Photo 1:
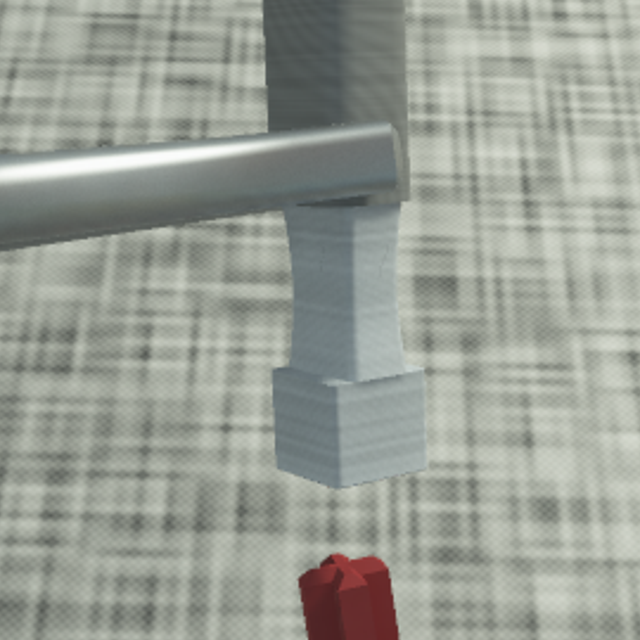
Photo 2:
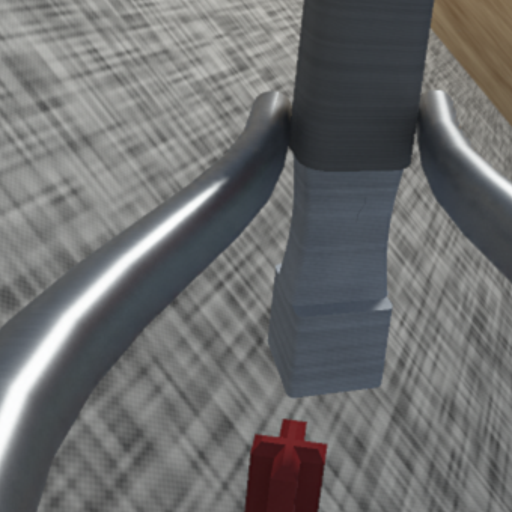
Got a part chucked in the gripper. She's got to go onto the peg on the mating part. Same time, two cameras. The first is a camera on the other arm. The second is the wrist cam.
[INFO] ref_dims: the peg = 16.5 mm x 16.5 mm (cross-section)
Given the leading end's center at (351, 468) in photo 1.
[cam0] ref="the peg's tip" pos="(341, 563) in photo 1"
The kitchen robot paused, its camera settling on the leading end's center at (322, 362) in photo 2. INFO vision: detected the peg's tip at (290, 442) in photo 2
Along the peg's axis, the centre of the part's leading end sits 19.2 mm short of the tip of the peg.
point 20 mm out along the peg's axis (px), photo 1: (325, 462)
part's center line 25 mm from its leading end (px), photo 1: (345, 333)
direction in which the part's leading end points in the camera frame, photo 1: [0.04, 0.98, 0.20]
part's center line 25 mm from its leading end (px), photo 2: (335, 258)
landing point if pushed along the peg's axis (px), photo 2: (313, 431)
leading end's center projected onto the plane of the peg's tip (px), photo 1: (366, 567)
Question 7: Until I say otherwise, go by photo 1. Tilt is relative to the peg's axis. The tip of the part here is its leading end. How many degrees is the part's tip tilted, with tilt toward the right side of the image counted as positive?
-6°
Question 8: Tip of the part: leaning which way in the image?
Left
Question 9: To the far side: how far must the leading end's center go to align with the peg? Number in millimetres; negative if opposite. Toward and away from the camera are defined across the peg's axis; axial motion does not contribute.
+4.0
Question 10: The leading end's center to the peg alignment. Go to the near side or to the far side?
far side
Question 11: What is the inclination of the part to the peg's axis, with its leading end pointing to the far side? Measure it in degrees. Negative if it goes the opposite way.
-2
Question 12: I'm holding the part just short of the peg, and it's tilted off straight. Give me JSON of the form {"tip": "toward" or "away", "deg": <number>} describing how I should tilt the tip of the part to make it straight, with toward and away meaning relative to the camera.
{"tip": "away", "deg": 2}
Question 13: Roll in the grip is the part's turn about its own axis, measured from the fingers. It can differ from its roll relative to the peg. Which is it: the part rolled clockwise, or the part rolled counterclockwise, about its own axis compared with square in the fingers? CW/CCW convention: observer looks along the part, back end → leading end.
counterclockwise
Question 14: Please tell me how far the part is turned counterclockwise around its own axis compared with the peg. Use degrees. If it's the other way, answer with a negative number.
+22
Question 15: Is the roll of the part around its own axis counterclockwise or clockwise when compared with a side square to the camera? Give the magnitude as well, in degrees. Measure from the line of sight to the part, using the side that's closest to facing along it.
34° counterclockwise
